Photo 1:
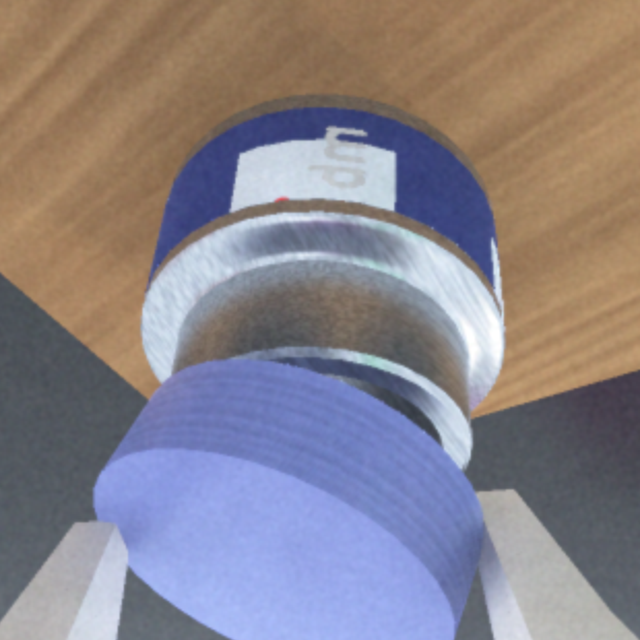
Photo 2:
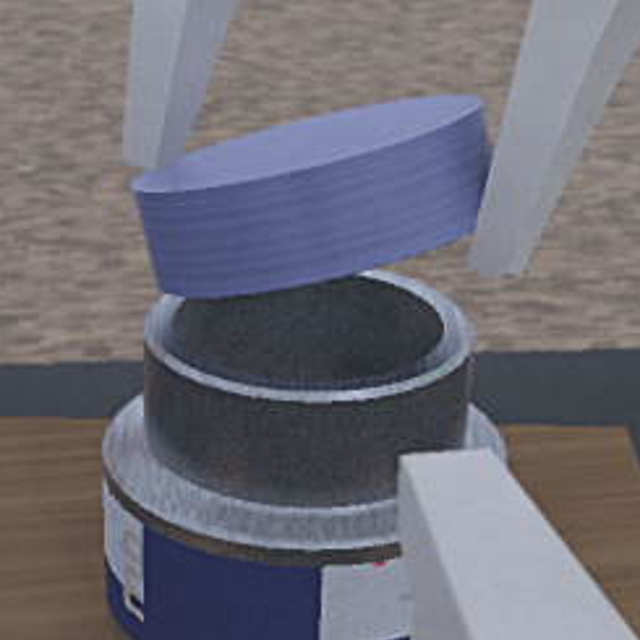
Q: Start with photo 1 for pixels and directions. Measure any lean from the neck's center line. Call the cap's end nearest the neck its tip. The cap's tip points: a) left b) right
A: b

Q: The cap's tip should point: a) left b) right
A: a

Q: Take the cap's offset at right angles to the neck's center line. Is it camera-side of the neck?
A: Yes.

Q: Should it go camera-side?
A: No.

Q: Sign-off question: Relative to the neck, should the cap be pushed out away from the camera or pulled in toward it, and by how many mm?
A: Out away from the camera, 6.4 mm
